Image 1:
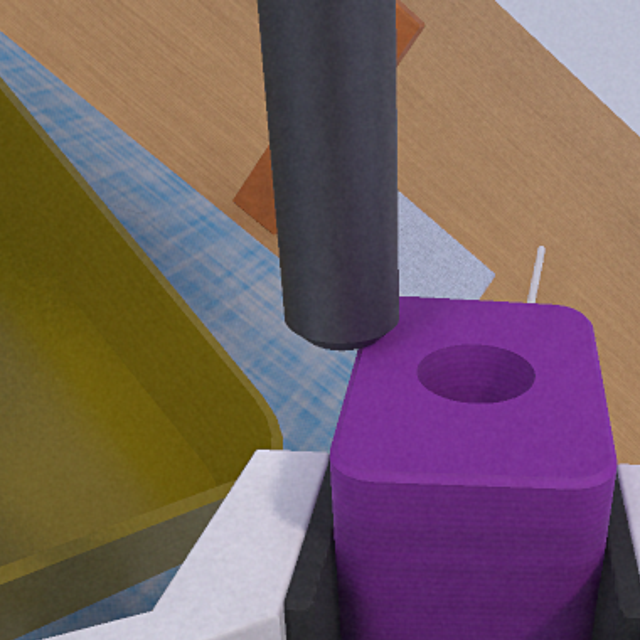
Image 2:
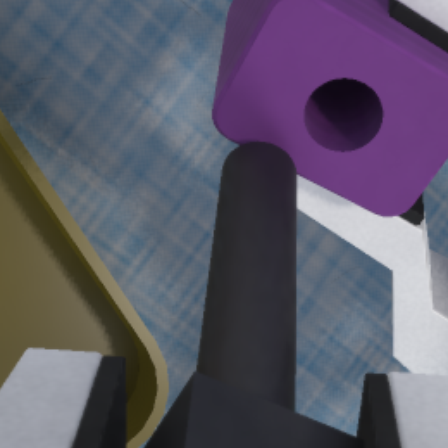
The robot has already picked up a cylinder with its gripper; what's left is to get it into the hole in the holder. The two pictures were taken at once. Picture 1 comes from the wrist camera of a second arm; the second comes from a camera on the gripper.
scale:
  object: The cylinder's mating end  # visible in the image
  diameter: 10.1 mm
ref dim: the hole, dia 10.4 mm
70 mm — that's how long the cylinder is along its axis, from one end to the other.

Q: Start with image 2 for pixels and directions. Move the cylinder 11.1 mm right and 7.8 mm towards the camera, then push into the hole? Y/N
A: Yes. It's already straight, so go ahead.
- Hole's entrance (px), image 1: [476, 372]
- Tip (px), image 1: [343, 332]
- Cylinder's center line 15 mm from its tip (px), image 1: [335, 171]
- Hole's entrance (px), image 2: [343, 116]
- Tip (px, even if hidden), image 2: [259, 169]
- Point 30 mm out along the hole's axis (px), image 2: [353, 246]
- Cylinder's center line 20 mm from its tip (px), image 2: [254, 254]
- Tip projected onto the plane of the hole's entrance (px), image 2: [259, 168]
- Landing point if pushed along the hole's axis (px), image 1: [343, 334]
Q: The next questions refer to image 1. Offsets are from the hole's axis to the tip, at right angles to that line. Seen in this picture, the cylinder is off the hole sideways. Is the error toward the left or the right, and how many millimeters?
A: Toward the left, 11.7 mm
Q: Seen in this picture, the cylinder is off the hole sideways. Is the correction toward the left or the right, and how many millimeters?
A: Toward the right, 11.7 mm
